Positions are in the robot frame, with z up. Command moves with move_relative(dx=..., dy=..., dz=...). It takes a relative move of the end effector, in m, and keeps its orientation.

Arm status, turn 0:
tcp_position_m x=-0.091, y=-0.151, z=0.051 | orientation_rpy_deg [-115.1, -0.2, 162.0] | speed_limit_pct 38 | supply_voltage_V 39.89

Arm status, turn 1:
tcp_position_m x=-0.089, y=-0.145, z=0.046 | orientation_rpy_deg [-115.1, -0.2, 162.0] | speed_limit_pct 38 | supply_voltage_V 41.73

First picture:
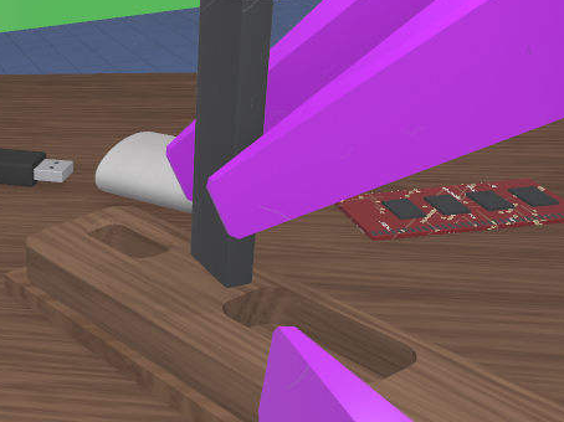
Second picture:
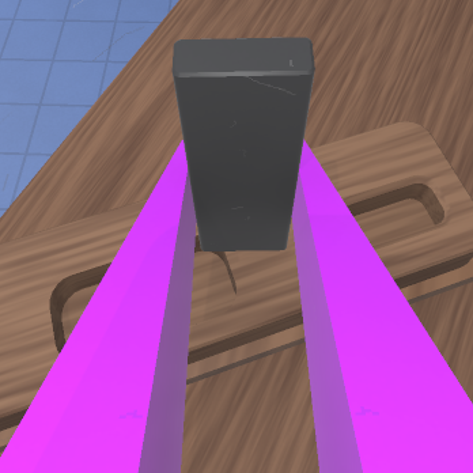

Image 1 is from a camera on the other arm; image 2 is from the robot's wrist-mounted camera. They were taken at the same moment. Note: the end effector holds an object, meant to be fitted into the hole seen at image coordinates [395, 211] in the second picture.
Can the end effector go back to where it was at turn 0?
move_relative(dx=-0.002, dy=-0.006, dz=0.005)
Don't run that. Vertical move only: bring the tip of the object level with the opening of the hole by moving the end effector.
move_relative(dx=0.000, dy=0.000, dz=-0.007)
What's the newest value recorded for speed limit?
38%
